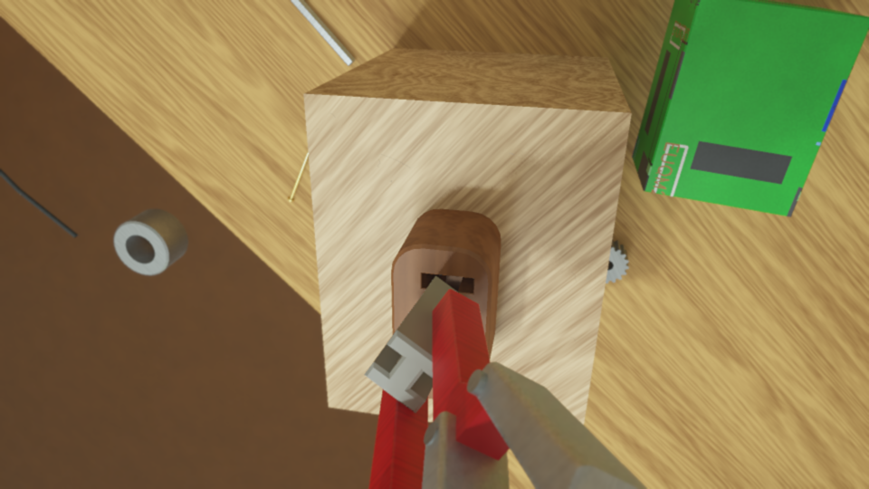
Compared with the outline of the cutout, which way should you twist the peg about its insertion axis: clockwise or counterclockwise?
Twist it counterclockwise.
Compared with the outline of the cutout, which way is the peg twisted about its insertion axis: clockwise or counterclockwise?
It's twisted clockwise.
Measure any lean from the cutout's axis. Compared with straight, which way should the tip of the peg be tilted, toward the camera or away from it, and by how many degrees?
Toward the camera, 7°
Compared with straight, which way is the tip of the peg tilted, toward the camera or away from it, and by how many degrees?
Away from the camera, 7°
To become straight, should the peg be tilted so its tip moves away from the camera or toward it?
It should be tilted so its tip moves toward the camera.
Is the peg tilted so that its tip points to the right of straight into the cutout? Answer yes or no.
yes
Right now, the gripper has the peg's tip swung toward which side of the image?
Right
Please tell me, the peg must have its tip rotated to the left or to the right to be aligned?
To the left.
